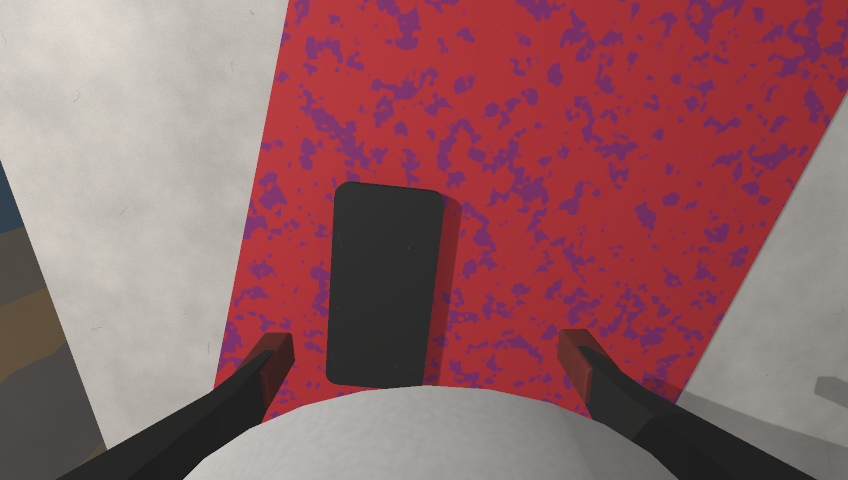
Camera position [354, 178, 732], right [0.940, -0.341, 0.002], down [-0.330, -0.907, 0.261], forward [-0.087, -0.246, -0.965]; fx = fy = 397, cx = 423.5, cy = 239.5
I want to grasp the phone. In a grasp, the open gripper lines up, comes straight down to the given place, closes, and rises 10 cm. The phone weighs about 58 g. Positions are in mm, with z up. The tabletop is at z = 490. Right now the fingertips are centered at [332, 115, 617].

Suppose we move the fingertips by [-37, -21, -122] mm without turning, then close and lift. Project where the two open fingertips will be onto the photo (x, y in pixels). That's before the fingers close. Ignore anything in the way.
[315, 293] and [447, 291]

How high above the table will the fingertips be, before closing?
5 mm

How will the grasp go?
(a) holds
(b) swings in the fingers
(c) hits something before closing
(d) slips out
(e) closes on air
a

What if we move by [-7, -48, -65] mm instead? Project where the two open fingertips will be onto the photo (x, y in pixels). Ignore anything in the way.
[360, 364] and [526, 362]

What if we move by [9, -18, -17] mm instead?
[351, 355] and [579, 353]
